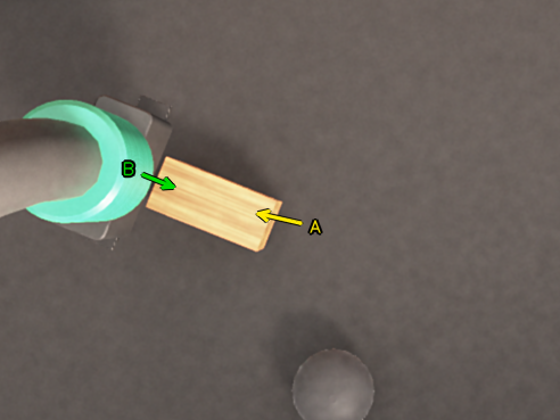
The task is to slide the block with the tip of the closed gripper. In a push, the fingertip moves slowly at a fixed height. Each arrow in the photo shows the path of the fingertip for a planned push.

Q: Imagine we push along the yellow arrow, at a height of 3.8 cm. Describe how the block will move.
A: It slides along with almost no turn.
